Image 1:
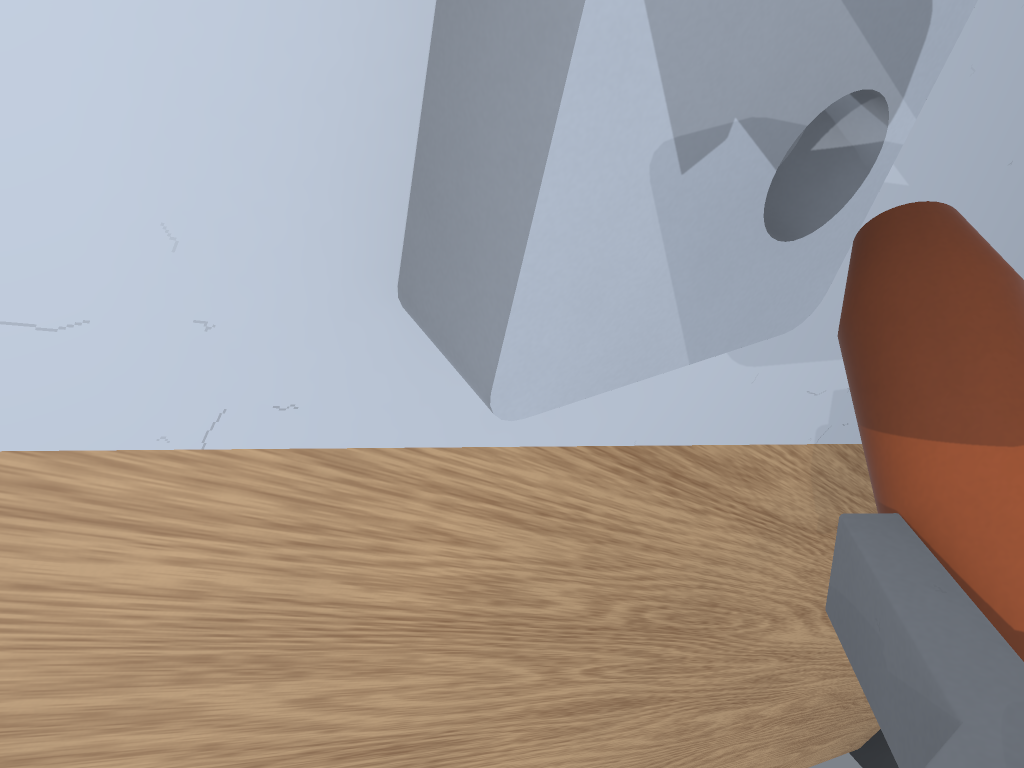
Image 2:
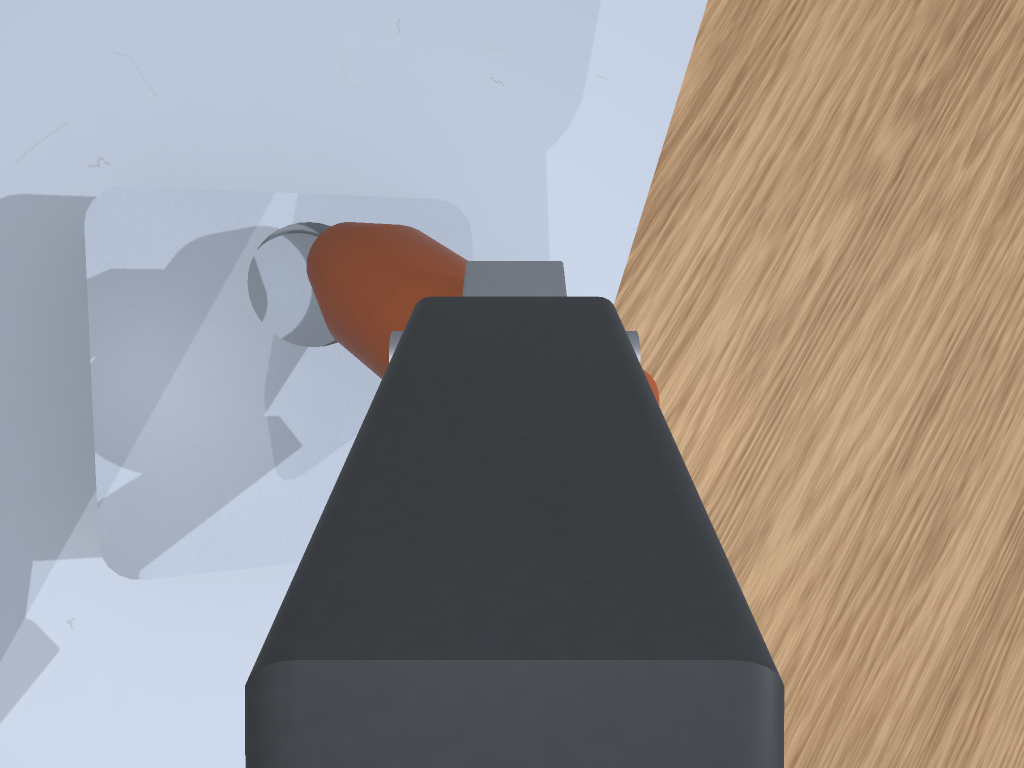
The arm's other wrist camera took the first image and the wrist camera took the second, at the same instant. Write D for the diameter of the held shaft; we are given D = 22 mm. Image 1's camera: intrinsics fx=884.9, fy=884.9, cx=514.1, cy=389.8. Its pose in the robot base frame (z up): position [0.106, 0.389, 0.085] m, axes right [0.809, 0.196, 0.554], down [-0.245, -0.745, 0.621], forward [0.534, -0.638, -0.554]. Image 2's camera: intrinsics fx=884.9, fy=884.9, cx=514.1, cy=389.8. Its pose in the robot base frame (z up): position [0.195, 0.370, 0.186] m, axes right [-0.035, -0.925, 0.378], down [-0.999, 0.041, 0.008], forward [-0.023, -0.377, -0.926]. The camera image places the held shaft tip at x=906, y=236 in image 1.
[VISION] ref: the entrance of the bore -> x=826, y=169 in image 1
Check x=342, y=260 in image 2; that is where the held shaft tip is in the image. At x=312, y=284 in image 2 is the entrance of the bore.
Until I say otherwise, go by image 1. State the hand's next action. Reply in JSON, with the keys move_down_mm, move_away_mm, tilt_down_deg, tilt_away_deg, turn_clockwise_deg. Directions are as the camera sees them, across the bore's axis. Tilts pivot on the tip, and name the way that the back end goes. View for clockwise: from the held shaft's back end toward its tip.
{"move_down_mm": -1.5, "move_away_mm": -3.7, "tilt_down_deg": -29, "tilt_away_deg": 20, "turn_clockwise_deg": 0}
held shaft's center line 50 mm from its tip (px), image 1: x=1017, y=616
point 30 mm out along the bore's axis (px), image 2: x=345, y=264
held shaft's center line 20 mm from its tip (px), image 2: x=408, y=308
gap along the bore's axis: 13.2 mm
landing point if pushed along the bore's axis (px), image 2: x=328, y=269
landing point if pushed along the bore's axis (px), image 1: x=830, y=186
